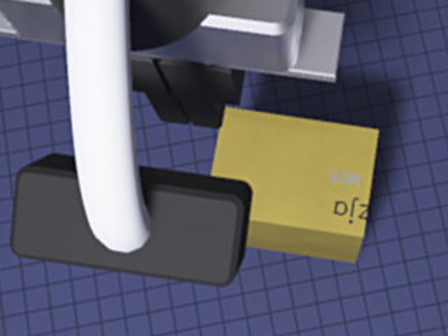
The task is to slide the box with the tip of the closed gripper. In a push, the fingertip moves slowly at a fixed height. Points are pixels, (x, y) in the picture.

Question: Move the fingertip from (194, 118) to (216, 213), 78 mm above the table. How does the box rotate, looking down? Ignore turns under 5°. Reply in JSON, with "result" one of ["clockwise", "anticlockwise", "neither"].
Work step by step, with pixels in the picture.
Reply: In the picture, it goes mostly down.
The center of mass is at (294, 191). Projected to the push's height, it's at (293, 176).
The push's line passes left of the center of mass.
Pushing down, left of the center of mass, turns it counterclockwise.
Answer: {"result": "anticlockwise"}
